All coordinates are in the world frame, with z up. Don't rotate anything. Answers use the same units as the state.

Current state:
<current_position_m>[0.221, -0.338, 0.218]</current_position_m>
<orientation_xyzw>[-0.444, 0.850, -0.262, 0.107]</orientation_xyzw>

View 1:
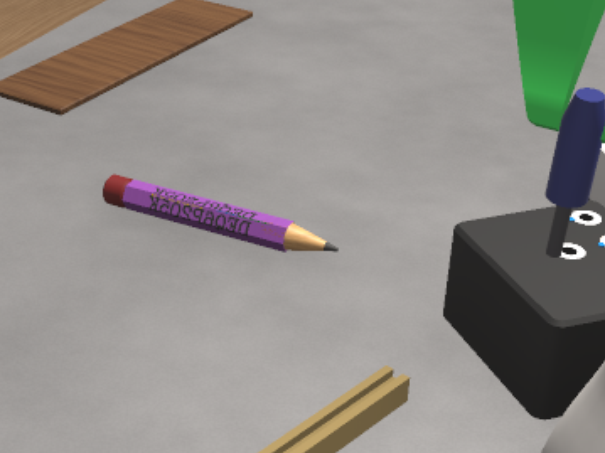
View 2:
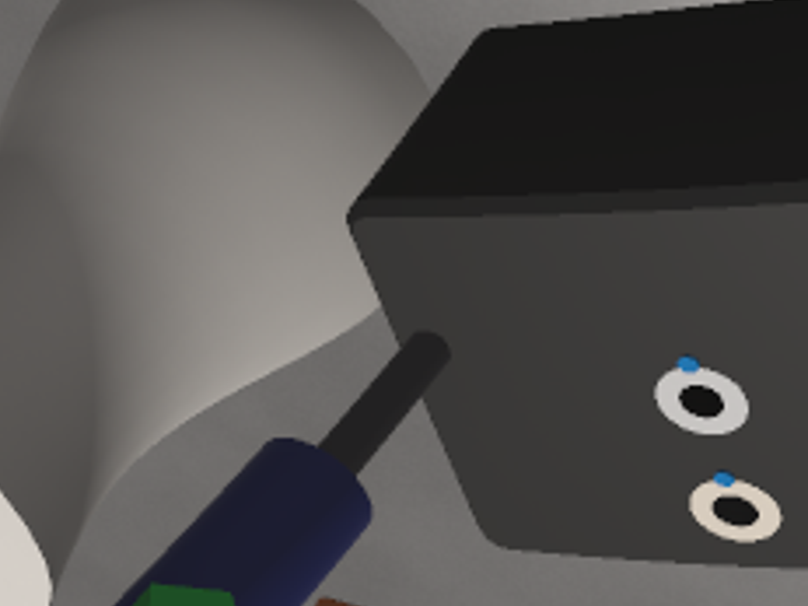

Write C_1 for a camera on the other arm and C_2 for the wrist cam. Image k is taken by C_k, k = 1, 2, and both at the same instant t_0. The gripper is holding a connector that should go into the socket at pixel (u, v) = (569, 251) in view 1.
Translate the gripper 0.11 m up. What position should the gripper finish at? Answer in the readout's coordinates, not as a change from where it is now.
[0.221, -0.338, 0.328]

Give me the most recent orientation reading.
[-0.444, 0.850, -0.262, 0.107]
